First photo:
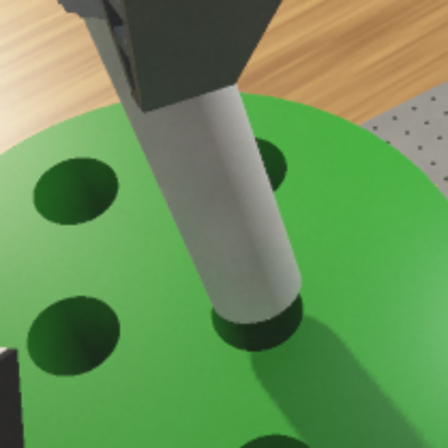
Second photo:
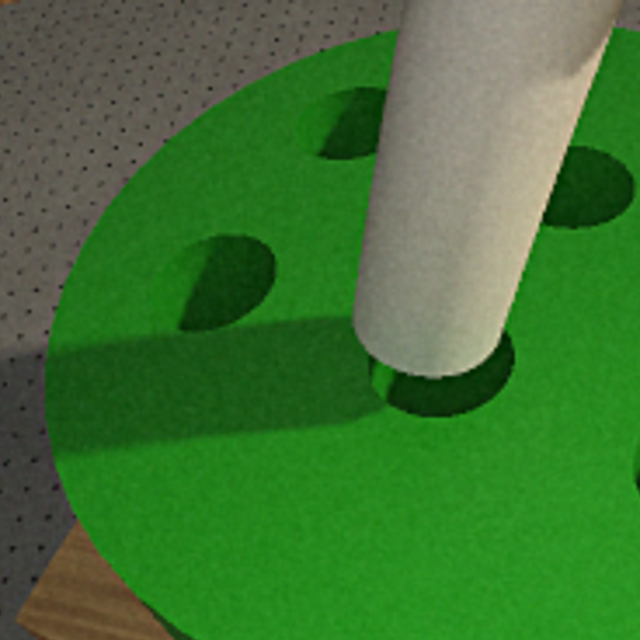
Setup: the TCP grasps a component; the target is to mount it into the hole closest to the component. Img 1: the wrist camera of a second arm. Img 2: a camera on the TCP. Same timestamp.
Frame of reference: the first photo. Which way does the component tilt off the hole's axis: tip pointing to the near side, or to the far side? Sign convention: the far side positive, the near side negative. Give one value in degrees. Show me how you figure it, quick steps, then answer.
Tip at (257, 291)
30 mm back along its center line: (213, 180)
If it were straight, that would be at (233, 201)
The difference has a component of 27.5 px to the far side
At about 4.32 px/mm, that's 27.5 / 4.32 = 6.4 mm
Its tail end leans asin(6.4 / 30) = 12° that way, so its tip points to the near side
=> -12

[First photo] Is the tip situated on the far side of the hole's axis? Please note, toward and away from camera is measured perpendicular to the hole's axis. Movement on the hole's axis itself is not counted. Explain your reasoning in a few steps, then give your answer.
The first photo: tip at (257, 291), hole at (257, 311)
The second photo: tip at (426, 323), hole at (441, 358)
Let g be the gap along the axis, d the offset away from the first photo's camera, and s the offset to the right in the first photo
s ≈ 1.0 mm
In the first photo it looks 4.0 mm out along the axis: 0.54 g + 0.84 d = 4.0
In the second photo it looks 5.0 mm out along the axis: 0.61 g - 0.36 d - 0.7 s = 5.0
Solving: g = 8.8 mm, d = -0.9 mm
=> No

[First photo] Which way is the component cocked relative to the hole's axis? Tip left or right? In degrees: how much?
Right, 5°
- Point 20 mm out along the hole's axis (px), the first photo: (243, 258)
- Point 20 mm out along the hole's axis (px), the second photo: (428, 262)
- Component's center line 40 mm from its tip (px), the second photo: (487, 84)
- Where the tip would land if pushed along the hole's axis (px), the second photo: (432, 363)
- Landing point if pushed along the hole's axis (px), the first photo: (262, 313)

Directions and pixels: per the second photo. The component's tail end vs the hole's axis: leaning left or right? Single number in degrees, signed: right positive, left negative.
13
